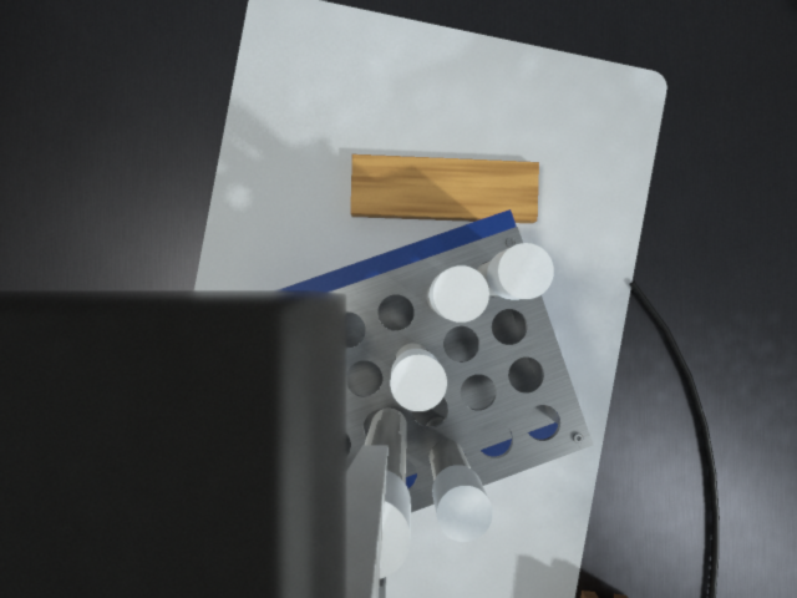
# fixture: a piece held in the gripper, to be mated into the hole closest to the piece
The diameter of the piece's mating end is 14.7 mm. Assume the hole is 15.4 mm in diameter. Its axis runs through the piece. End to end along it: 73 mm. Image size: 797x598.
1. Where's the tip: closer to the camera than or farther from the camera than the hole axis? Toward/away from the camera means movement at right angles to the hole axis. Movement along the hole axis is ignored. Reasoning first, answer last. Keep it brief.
Tip at (389, 425), hole at (381, 427)
Gap along the axis ≈ 2.4 mm
Pushed straight in, it lands at (389, 423)
Its miss has a component of 4.9 px closer to the camera
Scale that way ≈ 2.39 px/mm
Offset = 4.9 / 2.39 = 2.1 mm
So: closer
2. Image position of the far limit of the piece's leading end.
(387, 441)
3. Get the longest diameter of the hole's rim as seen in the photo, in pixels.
37
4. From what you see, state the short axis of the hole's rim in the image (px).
36
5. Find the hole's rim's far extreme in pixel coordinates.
(379, 445)
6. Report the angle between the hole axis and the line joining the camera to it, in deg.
19
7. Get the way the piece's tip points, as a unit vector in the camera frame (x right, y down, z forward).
[0.00, 0.00, 1.00]
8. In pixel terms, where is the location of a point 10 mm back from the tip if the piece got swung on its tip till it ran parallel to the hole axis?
(388, 433)
